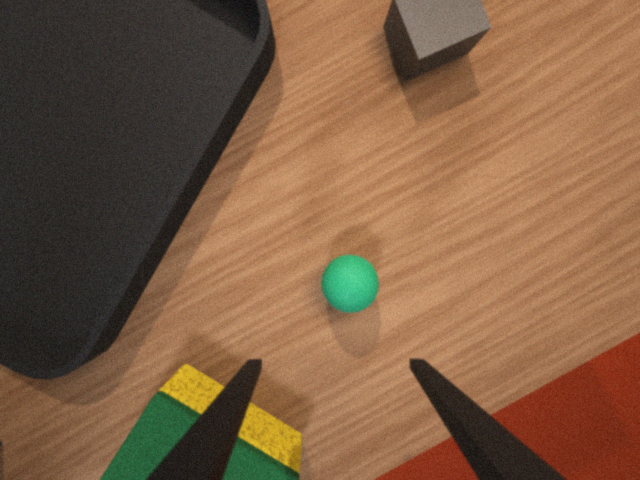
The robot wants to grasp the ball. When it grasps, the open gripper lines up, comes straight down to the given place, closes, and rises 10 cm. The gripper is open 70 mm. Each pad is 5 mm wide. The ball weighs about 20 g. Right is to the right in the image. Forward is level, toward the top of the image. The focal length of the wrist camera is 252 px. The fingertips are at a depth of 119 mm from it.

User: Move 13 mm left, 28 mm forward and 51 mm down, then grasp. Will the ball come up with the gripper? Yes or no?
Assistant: No
